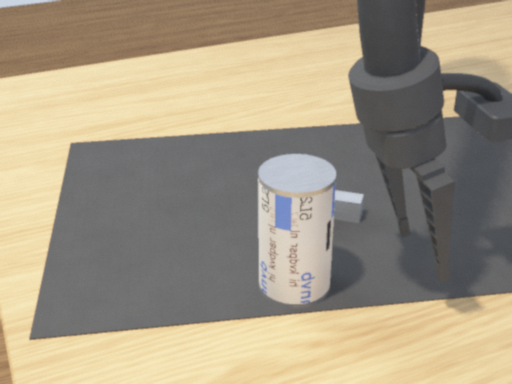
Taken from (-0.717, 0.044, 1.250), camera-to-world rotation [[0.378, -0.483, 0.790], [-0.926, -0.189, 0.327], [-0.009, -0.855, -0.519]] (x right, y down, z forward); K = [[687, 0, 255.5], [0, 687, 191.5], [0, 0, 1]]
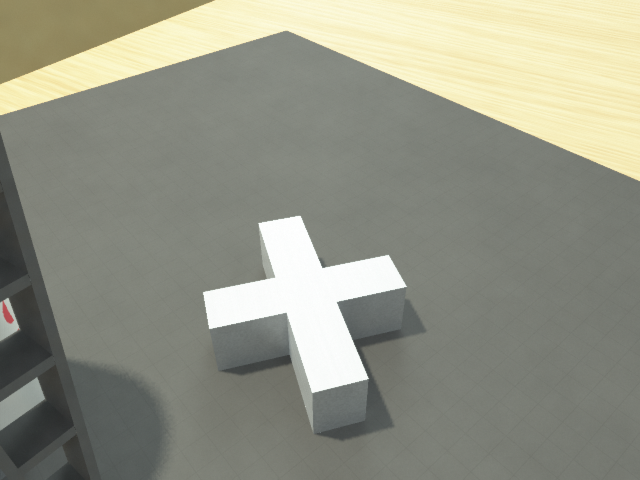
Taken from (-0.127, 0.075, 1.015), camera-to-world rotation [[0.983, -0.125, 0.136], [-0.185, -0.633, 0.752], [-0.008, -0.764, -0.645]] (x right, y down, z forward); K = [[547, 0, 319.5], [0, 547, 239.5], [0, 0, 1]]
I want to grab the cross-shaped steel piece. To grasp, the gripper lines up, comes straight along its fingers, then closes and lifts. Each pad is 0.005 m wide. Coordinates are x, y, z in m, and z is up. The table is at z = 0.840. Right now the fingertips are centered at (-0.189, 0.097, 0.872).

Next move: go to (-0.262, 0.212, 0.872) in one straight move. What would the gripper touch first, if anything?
The can
